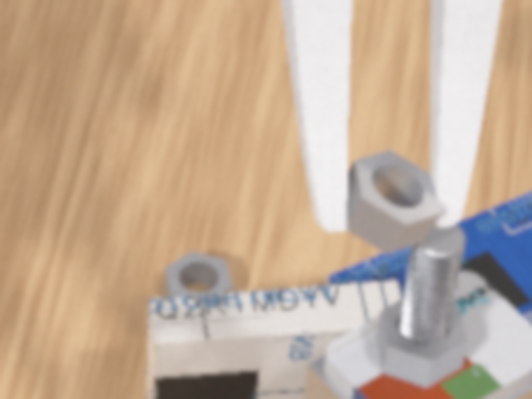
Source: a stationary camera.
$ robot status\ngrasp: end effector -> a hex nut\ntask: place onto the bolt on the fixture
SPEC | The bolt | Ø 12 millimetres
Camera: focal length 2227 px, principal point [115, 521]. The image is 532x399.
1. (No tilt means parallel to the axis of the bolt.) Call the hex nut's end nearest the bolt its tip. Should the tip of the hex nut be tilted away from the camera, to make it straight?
Yes
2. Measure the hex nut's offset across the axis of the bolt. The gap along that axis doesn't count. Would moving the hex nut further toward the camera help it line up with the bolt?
No
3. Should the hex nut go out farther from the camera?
Yes
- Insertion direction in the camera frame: [-0.01, 0.58, 0.81]
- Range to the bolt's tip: 51.5 cm
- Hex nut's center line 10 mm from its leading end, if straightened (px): [382, 185]
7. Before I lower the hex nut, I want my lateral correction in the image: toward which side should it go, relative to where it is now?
The right.
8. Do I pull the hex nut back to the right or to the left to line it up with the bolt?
right
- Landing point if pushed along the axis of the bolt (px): [372, 253]
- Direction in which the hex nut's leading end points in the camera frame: [-0.34, 0.56, 0.76]
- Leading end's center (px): [378, 217]
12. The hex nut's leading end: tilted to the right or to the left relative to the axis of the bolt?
Left
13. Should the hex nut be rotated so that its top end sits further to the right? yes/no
no
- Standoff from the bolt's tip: 11.6 mm
